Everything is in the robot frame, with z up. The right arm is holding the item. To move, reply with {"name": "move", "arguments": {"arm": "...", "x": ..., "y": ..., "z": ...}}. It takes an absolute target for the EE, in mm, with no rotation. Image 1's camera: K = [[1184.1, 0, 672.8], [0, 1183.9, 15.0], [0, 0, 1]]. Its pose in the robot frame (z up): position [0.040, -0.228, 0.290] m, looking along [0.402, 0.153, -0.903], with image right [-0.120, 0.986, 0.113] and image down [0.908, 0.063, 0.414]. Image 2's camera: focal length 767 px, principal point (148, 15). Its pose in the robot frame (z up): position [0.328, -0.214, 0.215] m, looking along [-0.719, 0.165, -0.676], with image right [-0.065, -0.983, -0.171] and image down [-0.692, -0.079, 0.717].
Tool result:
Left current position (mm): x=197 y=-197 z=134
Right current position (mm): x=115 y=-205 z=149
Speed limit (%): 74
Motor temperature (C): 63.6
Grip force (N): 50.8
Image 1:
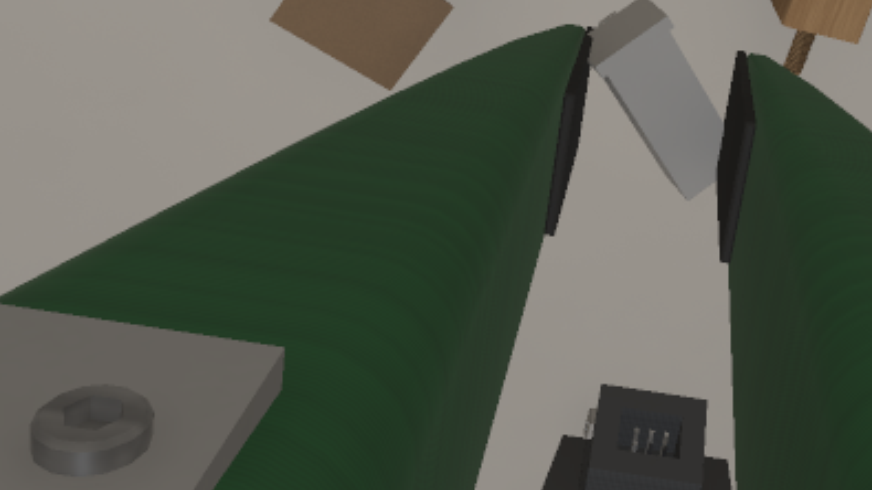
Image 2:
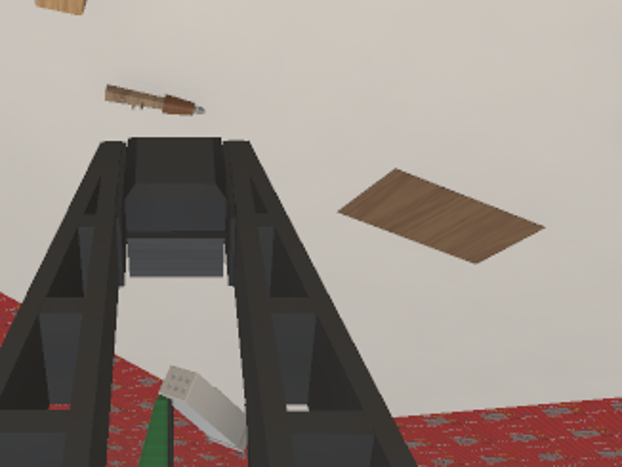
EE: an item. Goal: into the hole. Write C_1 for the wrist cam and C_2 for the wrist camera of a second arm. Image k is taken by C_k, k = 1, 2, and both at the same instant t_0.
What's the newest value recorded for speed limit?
74%
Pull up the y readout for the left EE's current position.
-197 mm
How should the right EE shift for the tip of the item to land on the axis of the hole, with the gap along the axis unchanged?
{"name": "move", "arguments": {"arm": "right", "x": 116, "y": -206, "z": 152}}
